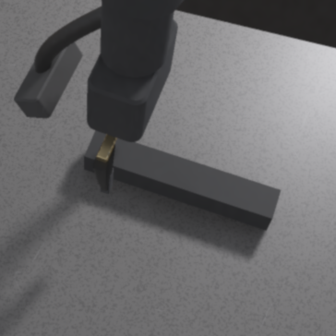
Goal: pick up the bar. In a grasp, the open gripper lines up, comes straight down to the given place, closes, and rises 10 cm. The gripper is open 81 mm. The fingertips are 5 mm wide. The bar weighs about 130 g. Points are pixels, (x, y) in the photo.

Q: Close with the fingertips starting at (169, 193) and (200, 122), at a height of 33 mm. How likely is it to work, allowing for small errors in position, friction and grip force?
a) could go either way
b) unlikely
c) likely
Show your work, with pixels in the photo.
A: Way in: clear.
Between the pads: nothing. They close 6 mm short of it.
Answer: b
